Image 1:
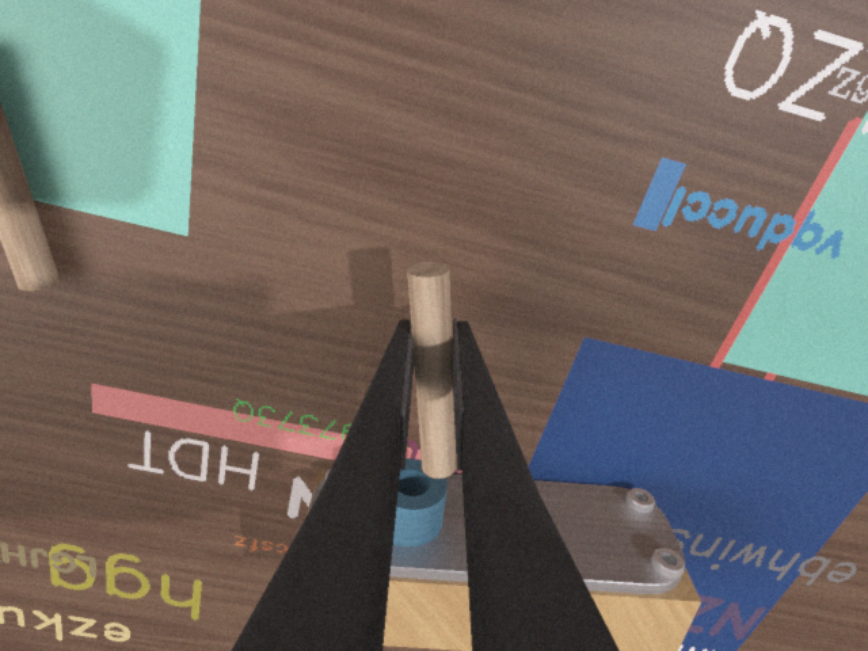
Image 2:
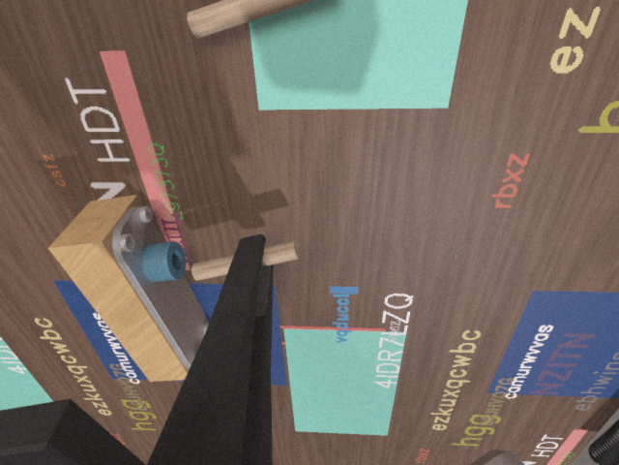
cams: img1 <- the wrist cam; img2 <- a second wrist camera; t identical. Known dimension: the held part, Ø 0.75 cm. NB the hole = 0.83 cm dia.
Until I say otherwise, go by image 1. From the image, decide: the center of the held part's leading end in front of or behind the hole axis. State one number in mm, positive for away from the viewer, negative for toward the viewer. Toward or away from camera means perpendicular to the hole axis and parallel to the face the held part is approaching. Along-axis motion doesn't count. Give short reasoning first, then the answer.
Image 1: tip at (439, 466), hole at (411, 482)
Image 2: tip at (196, 271), hole at (177, 260)
Let g be the gap along the axis, d the offset away from image 1's camera, and s the offset to the right in image 1
s ≈ 5.6 mm
In image 1 it looks 4.0 mm out along the axis: 0.73 g + 0.68 d - 0.02 s = 4.0
In image 2 it looks 5.7 mm across the axis (down is positive): -0.58 d + 0.81 s = 5.7
Solving: g = 7.5 mm, d = -2.0 mm
So: -2.0
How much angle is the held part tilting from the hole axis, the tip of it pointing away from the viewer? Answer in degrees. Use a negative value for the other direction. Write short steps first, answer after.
If it were straight, the held part would be seen about 49° from end-on
It's seen about 48° from end-on
Its back end leans 49 - 48 = 1° toward the viewer, so its tip points away from the viewer
So: +1
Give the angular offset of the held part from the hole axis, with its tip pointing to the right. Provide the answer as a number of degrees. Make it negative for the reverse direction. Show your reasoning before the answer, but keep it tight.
Tip at (439, 466)
30 mm back along its center line: (432, 345)
If it were straight, that would be at (454, 345)
The difference has a component of 22.2 px to the left
At about 5.25 px/mm, that's 22.2 / 5.25 = 4.2 mm
Its back end leans asin(4.2 / 30) = 8° that way, so its tip points to the right
So: +8
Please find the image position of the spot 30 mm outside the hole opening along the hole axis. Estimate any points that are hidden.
(423, 369)
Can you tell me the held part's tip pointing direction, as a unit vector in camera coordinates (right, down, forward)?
[0.05, 0.89, 0.46]
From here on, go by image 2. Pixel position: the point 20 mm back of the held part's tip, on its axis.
(239, 262)
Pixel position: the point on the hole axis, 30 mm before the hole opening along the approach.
(244, 253)
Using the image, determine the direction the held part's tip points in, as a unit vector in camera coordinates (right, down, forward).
[-0.94, 0.22, 0.25]
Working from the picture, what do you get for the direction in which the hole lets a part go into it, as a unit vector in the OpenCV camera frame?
[-0.98, 0.11, 0.16]
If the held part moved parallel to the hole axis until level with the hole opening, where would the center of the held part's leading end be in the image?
(180, 273)
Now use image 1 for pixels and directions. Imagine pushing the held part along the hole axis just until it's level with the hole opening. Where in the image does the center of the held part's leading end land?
(435, 492)
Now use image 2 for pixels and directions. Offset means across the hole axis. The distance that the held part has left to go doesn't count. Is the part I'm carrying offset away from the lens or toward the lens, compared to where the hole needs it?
It's offset away from the lens.
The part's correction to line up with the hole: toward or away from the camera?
Toward
